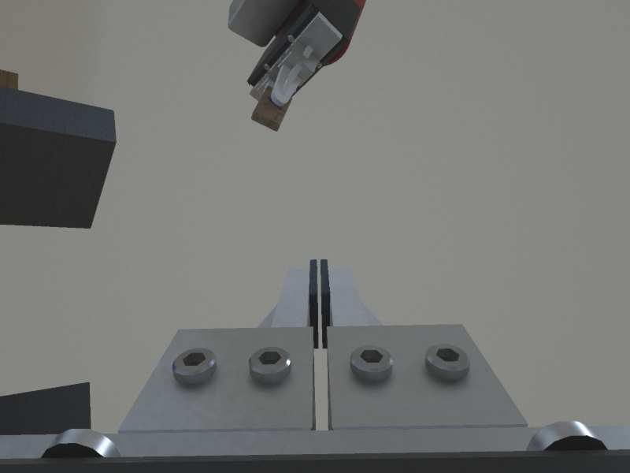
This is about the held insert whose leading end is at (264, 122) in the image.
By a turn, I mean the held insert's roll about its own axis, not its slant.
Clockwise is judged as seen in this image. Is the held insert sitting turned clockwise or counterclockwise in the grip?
Counterclockwise
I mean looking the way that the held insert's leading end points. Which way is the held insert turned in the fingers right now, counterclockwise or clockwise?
Clockwise
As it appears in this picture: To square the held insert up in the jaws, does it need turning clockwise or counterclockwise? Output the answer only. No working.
Clockwise
